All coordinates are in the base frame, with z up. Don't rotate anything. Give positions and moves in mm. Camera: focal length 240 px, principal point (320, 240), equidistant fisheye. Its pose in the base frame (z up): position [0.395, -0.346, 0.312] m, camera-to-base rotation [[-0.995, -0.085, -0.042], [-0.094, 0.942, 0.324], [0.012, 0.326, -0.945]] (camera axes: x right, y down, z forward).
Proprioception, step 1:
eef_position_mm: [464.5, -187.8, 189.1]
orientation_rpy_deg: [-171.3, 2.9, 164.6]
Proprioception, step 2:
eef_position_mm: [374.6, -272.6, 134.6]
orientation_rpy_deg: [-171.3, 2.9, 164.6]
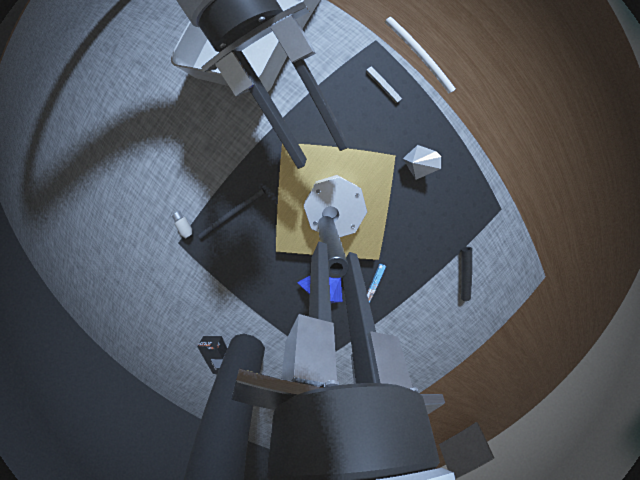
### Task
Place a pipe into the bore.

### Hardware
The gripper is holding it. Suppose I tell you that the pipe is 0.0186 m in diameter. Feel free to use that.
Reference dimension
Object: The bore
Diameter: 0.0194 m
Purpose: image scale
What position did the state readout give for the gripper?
[374.6, -272.6, 134.6]
